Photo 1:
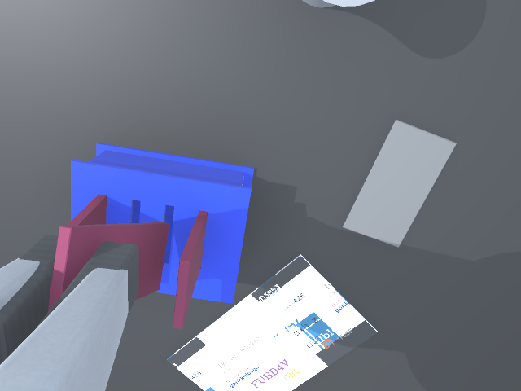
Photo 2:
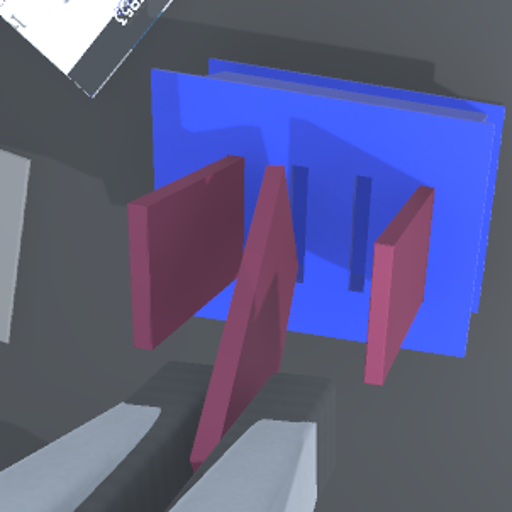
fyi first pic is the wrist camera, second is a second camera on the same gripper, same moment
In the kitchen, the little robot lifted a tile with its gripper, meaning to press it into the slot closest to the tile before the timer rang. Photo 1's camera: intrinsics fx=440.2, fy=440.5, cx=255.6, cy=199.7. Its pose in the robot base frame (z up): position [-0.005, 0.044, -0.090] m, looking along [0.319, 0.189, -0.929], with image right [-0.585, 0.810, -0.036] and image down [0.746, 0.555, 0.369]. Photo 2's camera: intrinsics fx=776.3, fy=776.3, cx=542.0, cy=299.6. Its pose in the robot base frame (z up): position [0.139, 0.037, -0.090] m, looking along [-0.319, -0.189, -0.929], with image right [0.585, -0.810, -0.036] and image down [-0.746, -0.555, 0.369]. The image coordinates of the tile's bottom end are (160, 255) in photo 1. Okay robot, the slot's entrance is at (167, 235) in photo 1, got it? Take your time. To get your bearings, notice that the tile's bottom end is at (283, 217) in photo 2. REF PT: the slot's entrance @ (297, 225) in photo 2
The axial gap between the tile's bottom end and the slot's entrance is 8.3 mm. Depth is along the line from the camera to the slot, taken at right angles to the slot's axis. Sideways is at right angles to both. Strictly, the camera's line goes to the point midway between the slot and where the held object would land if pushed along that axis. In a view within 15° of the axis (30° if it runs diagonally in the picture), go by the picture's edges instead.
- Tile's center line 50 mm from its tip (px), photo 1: (81, 274)
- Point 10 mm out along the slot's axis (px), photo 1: (160, 248)
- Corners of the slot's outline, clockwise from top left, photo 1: (165, 204), (174, 206), (169, 263), (160, 262)
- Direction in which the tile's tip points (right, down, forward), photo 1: [0.16, 0.04, 0.99]
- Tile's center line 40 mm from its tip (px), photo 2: (245, 391)
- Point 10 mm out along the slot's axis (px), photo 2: (279, 241)
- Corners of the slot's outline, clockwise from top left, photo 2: (291, 164), (308, 167), (303, 283), (287, 281)
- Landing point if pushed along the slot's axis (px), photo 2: (298, 206)
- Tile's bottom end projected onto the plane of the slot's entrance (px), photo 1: (166, 244)

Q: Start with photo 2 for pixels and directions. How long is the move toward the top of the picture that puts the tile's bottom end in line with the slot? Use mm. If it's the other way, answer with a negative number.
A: -4

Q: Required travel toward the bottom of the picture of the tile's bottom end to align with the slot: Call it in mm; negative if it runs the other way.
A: 4

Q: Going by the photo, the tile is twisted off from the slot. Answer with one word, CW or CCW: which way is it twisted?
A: CCW

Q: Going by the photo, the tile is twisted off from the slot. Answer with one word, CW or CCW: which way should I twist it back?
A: CW

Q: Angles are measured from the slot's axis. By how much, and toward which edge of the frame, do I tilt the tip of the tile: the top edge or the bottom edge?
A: 23.4° toward the bottom edge

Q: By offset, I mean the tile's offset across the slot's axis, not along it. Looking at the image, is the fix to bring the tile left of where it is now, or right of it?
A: The fix is to bring it left.

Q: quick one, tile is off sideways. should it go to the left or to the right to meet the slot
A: to the left

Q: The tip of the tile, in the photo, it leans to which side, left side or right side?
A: left

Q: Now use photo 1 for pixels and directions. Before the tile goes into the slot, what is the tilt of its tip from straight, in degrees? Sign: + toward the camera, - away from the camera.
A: -17.9°
